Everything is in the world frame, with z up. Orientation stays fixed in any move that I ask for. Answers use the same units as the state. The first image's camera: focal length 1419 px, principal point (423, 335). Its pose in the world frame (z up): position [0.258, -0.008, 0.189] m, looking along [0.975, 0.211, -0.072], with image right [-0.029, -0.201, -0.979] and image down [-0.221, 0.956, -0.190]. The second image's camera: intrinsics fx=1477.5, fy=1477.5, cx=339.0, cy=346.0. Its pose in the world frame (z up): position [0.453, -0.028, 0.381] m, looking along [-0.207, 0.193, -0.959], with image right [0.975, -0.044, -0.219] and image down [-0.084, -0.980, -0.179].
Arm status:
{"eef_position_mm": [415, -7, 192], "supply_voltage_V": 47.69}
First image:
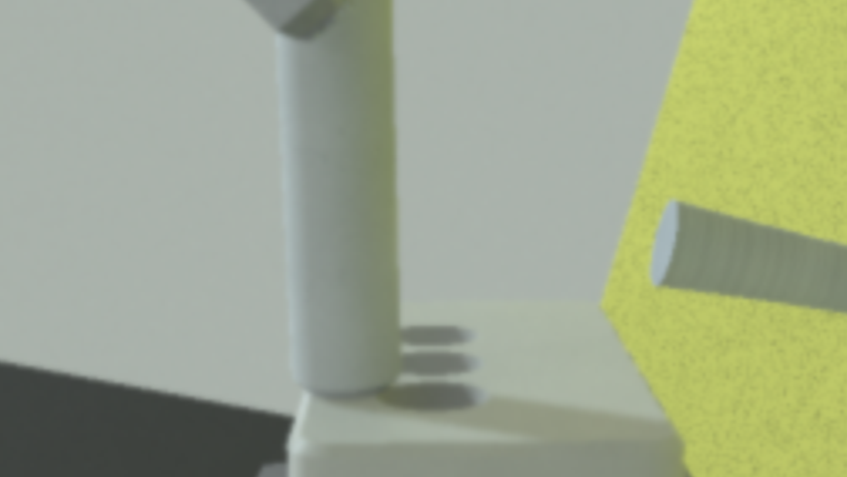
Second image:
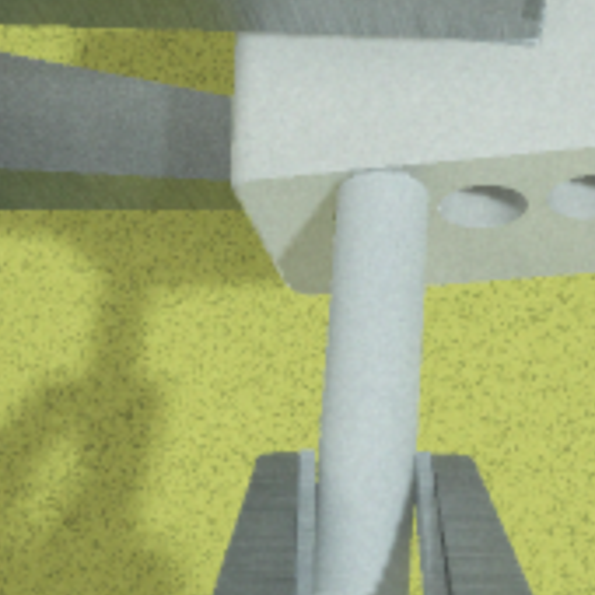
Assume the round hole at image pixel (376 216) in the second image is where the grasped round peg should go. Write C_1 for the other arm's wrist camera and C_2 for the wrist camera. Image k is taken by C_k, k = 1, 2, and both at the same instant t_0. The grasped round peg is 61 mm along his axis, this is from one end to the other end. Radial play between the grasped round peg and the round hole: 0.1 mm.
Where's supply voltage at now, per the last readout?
47.69 V
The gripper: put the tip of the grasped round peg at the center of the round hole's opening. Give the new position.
[412, -9, 182]
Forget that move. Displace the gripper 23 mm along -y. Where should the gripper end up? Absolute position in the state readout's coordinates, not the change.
[415, -30, 192]
